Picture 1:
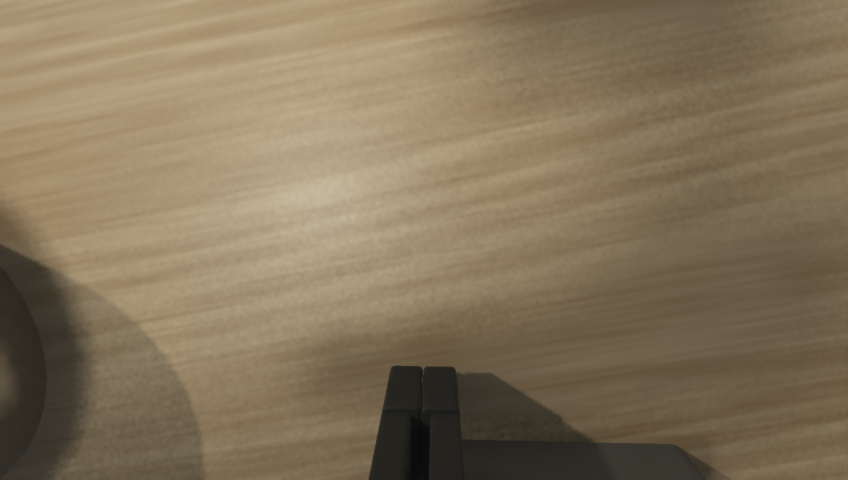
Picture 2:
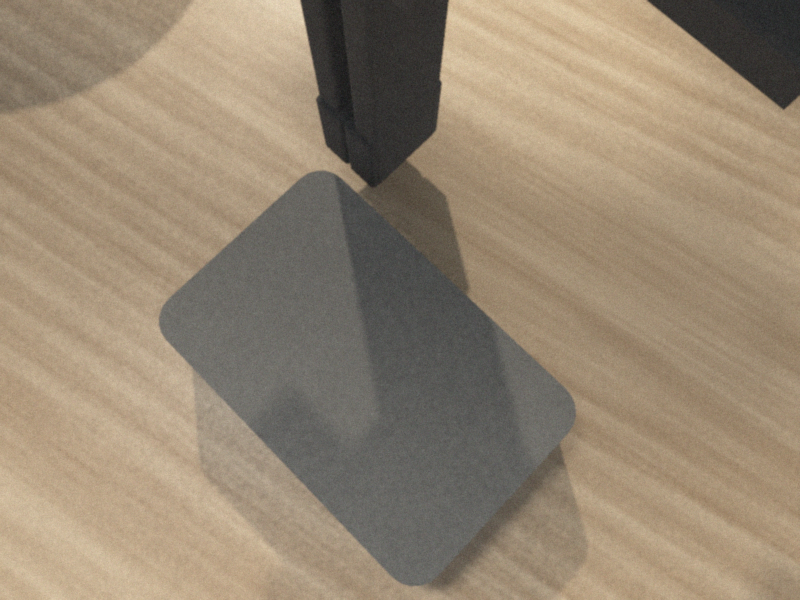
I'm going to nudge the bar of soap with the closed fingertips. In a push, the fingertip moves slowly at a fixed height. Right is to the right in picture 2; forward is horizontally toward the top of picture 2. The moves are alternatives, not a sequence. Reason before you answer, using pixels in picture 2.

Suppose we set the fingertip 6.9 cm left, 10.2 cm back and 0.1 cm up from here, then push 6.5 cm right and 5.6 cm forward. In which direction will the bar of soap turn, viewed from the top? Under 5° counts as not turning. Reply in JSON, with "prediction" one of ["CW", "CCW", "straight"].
Center of mass: [366, 371]
Path: [71, 550] to [364, 307]
Looking along the push, its line passes 1.2 cm left of the center of mass.
Pushing on the left turns it clockwise.
Answer: {"prediction": "CW"}

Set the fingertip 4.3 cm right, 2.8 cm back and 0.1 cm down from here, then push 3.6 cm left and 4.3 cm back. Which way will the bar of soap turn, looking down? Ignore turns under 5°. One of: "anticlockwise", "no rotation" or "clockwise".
Center of mass: [366, 371]
Path: [552, 240] to [409, 409]
Looking along the push, its line passes 1.4 cm left of the center of mass.
Pushing on the left turns it clockwise.
Answer: clockwise

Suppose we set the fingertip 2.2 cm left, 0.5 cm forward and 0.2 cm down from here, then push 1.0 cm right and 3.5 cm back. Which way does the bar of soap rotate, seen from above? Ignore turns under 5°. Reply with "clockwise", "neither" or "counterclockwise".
Center of mass: [366, 371]
Path: [298, 121] to [332, 247]
The line of the push goes through the center of mass.
That leaves almost no lever to turn it.
Answer: neither
